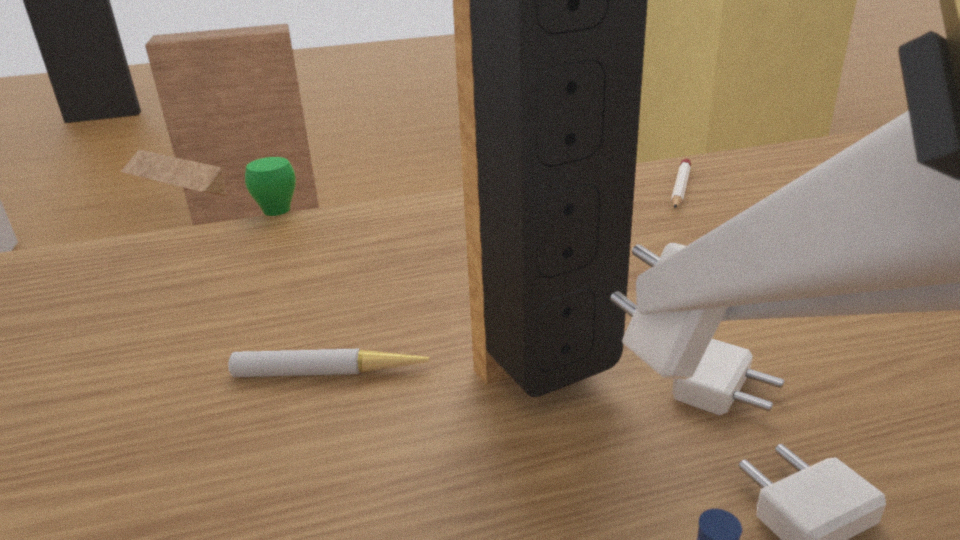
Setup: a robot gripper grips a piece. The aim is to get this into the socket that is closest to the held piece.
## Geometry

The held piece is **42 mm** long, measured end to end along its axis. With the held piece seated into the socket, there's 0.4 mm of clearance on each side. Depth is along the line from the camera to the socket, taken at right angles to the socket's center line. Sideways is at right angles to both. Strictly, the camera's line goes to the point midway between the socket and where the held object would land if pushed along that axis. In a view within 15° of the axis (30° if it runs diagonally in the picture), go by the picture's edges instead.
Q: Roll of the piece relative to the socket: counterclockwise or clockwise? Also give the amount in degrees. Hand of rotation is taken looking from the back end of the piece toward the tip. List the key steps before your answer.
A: Across its tip, its midline runs from (612, 301) to (638, 243)
Matched to the socket, that would run from (623, 300) to (627, 244)
So it's rolled about 25° clockwise
Answer: clockwise, 25°
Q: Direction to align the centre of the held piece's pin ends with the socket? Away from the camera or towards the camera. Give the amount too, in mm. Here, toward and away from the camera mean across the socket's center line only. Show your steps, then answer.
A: Tip at (625, 272), socket at (568, 231)
Gap along the axis ≈ 32.8 mm
Pushed straight in, it lands at (573, 238)
Its miss has a component of 7.8 px away from the camera
Scale that way ≈ 1.86 px/mm
Offset = 7.8 / 1.86 = 4.2 mm
Answer: towards, 4.2 mm
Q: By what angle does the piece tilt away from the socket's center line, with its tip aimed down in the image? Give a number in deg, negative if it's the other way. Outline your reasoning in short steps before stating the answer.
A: Tip at (625, 272)
30 mm back along its center line: (680, 312)
If it were straight, that would be at (683, 310)
The difference has a component of 2.9 px down in the image
At about 3.08 px/mm, that's 2.9 / 3.08 = 0.9 mm
Its back end leans asin(0.9 / 30) = 2° that way, so its tip points up in the image
Answer: -2
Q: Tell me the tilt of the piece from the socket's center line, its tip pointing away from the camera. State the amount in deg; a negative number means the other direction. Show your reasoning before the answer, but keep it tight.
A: If it were straight, the piece would be seen about 48° from end-on
It's seen about 46° from end-on
Its back end leans 48 - 46 = 2° towards the camera, so its tip points away from the camera
Answer: 2
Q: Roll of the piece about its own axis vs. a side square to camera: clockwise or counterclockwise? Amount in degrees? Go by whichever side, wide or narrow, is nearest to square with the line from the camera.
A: counterclockwise, 18°
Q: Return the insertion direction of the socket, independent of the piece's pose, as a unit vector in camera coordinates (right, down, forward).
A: [-0.47, -0.41, 0.78]
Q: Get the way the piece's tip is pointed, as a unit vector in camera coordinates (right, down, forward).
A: [-0.42, -0.43, 0.80]
